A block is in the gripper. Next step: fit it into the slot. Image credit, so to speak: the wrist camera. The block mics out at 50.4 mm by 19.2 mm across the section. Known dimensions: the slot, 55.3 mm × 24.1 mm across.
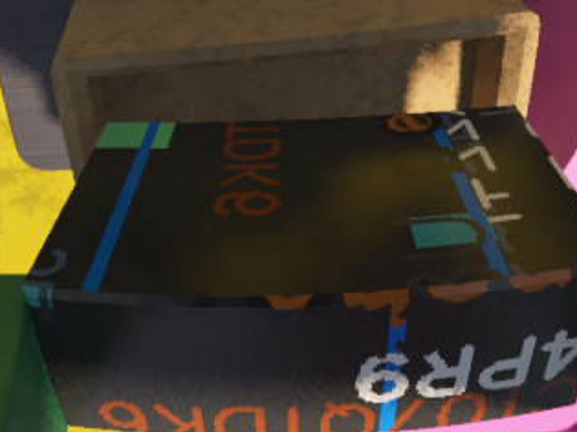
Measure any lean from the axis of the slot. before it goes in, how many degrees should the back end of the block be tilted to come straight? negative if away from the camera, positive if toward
-9°
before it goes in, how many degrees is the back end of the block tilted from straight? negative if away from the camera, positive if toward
+9°
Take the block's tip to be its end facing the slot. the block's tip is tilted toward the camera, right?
no
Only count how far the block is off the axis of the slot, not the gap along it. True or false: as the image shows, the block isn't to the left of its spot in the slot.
False
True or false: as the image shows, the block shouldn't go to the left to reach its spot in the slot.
True
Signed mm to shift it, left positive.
-1 mm
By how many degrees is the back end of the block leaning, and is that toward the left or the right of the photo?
6°, toward the left.
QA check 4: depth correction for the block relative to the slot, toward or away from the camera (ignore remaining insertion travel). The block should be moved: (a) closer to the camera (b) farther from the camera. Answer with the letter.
a
